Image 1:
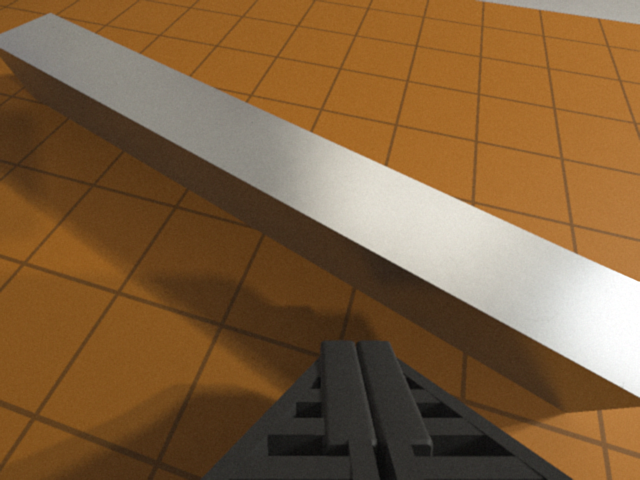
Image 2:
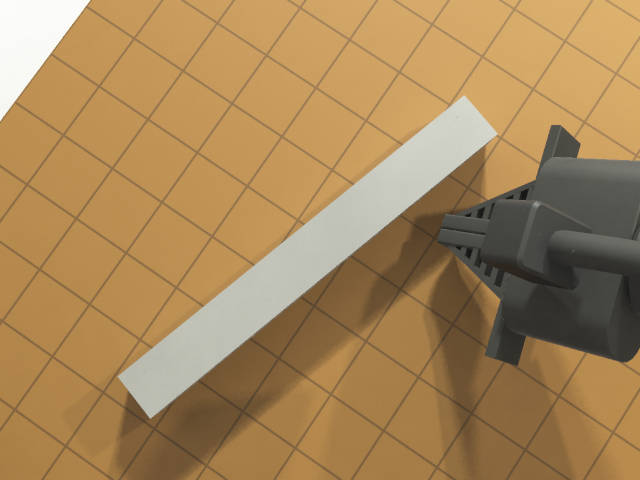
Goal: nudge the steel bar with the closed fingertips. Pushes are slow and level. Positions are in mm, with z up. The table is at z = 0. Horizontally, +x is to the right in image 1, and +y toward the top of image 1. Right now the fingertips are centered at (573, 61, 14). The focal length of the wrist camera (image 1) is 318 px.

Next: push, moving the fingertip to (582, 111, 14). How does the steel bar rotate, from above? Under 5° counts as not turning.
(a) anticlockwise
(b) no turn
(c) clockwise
a
